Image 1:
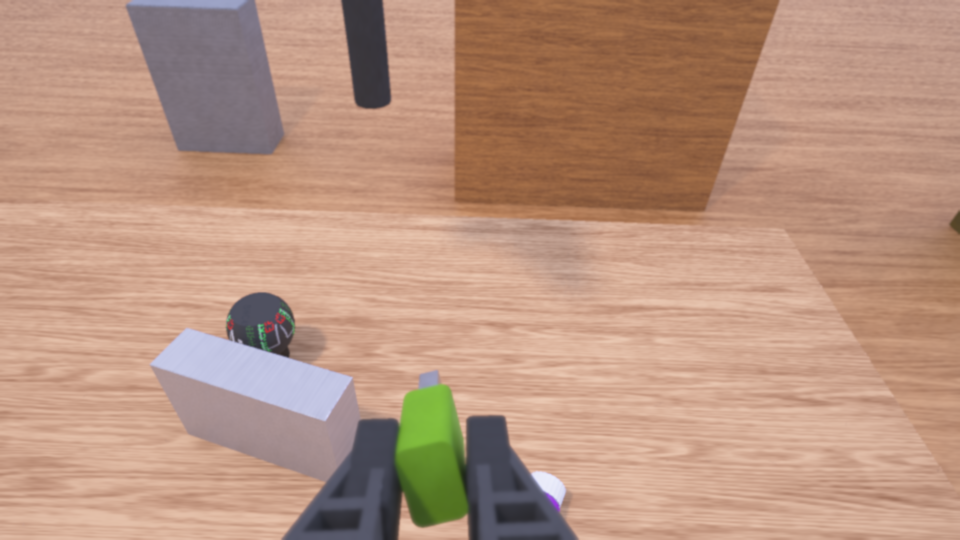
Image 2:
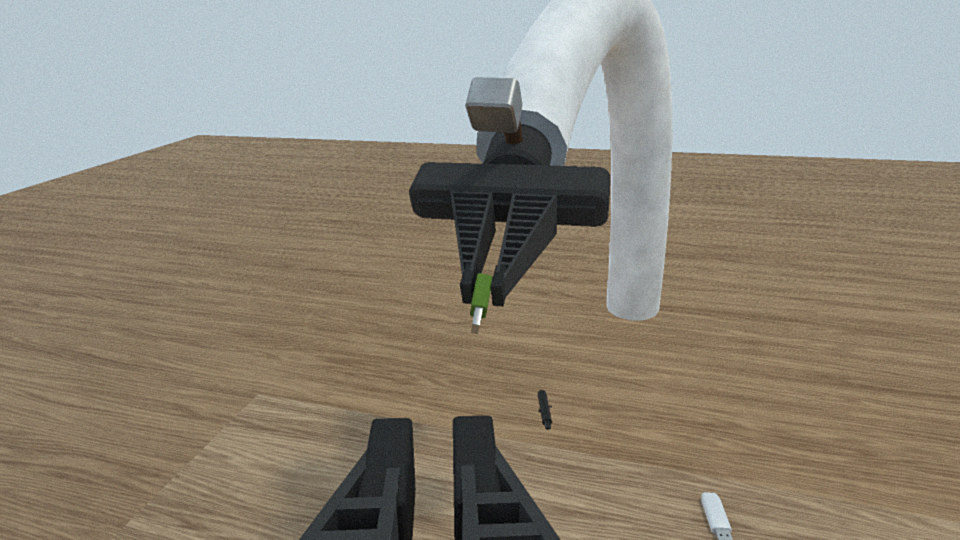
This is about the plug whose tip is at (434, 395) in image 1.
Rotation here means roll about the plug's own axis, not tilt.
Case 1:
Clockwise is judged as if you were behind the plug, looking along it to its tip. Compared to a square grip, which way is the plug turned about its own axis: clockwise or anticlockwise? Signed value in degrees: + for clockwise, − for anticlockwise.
-12.5
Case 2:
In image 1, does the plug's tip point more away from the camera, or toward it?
Away
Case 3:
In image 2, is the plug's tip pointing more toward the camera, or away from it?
Toward
